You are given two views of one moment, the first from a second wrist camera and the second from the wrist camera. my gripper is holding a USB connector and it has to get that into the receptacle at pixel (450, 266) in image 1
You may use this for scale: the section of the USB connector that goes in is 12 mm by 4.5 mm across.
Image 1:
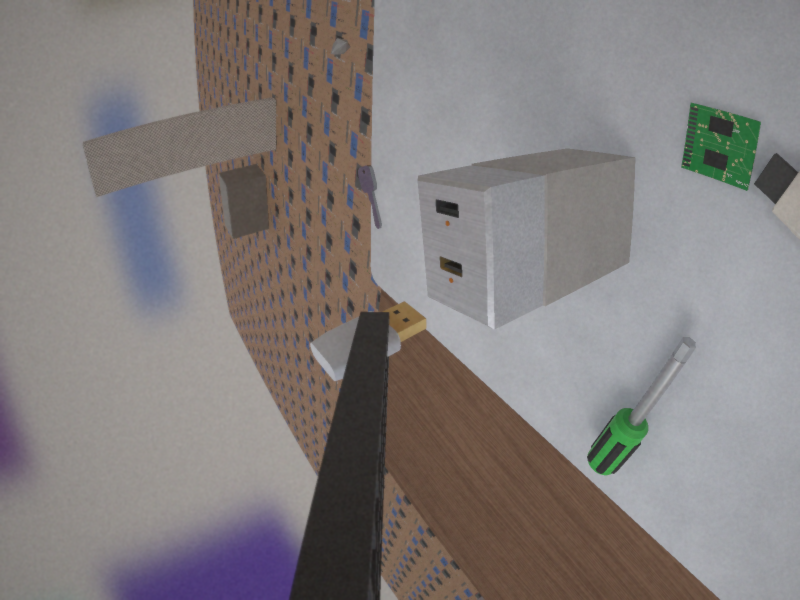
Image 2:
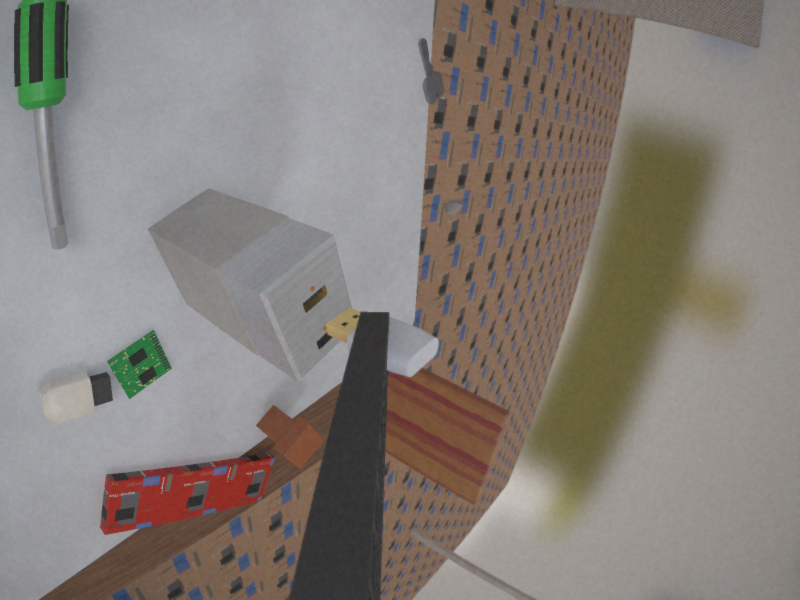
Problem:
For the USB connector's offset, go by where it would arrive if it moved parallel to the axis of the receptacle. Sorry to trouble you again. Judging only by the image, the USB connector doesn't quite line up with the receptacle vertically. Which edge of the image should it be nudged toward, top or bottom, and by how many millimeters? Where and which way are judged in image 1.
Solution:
Top, 11.1 mm
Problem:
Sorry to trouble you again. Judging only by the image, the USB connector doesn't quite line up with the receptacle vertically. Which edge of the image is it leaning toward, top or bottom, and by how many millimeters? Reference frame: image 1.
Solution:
Bottom, 11.1 mm
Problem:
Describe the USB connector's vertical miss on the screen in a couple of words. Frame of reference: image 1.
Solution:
Too far down
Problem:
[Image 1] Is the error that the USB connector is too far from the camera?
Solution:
No
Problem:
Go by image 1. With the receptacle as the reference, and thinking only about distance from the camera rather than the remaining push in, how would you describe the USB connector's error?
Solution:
Closer to the camera than the target
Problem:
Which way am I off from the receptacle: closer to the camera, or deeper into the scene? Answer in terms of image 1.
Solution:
Closer to the camera.
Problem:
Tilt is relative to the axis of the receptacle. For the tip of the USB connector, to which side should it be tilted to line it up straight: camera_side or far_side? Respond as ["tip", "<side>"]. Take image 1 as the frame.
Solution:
["tip", "far_side"]
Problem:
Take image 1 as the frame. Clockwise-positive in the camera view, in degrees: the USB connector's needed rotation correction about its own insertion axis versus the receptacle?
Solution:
-11.1°
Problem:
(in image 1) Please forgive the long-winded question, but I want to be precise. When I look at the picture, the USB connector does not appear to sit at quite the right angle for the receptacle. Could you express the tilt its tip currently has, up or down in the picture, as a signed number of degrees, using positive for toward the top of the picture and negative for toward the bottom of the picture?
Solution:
+4.6°
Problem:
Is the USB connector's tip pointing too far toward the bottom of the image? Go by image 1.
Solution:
No
